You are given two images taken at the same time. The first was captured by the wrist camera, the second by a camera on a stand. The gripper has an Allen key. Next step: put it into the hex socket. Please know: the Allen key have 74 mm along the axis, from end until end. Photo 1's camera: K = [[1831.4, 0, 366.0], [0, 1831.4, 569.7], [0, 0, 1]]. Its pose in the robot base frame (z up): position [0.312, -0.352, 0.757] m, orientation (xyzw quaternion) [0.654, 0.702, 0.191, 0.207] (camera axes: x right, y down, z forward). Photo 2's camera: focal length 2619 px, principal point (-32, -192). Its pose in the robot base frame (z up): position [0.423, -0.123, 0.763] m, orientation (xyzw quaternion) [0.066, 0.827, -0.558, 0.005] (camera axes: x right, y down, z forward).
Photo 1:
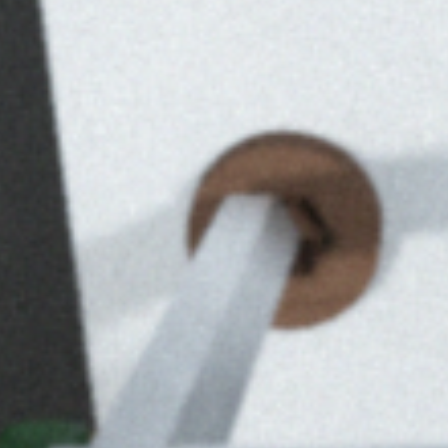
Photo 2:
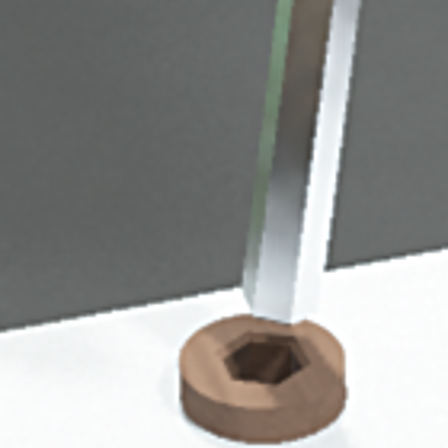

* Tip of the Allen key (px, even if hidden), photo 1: (254, 234)
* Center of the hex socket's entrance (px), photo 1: (283, 242)
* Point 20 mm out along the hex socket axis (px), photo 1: (264, 334)
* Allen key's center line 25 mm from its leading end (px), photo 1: (221, 308)
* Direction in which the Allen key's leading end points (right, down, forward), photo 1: [0.05, -0.40, 0.92]
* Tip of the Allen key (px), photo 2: (278, 307)
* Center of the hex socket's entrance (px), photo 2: (262, 358)
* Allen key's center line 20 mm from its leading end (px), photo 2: (299, 145)
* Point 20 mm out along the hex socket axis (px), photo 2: (254, 199)
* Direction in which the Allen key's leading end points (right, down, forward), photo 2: [-0.07, 0.93, 0.35]
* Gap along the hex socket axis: 4.7 mm
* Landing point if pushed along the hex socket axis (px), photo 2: (280, 343)
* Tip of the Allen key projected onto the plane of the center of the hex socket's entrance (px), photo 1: (259, 215)

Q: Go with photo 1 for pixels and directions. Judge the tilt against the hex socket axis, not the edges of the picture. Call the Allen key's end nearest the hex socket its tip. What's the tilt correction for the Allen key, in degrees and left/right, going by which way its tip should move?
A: 2° left

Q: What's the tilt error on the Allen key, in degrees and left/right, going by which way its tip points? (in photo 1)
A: 2° right

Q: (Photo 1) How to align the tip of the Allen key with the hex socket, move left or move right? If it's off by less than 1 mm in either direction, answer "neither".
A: Right

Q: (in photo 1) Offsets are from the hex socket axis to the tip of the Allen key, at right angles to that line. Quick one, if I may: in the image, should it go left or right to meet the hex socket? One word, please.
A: right

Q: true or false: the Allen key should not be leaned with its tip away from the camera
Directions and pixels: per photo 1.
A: true

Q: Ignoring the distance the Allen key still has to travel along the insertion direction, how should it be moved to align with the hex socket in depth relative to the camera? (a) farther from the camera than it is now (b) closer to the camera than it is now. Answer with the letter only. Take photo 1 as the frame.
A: a

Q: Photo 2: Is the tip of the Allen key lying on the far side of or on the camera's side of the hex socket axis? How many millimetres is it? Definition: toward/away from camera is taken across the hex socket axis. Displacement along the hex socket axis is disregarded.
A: 2.7 mm to the far side

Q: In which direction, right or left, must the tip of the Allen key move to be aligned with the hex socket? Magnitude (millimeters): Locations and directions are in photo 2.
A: 2.0 mm left

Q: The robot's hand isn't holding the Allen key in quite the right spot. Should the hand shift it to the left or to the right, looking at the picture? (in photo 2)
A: It should shift it to the left.
